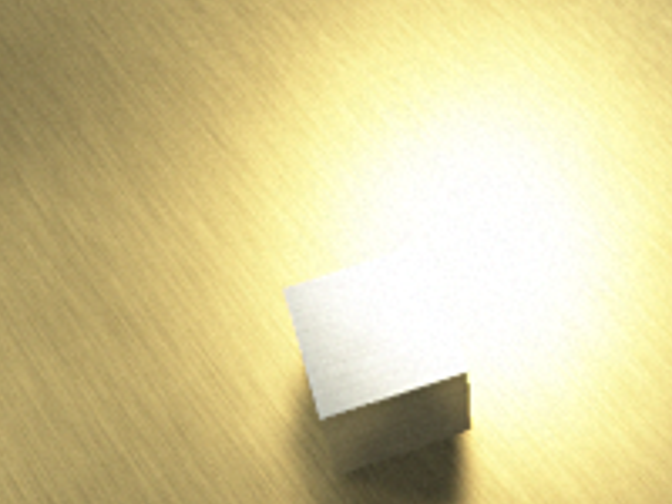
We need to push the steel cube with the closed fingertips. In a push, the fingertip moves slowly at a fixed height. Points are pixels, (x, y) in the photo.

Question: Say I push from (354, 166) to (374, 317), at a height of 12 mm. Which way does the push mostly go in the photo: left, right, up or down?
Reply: down

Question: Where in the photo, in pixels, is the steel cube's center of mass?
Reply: (379, 361)

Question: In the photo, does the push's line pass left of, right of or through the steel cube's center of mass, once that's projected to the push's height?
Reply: Through it

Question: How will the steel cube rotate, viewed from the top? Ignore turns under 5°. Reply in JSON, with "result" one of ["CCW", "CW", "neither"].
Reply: {"result": "neither"}
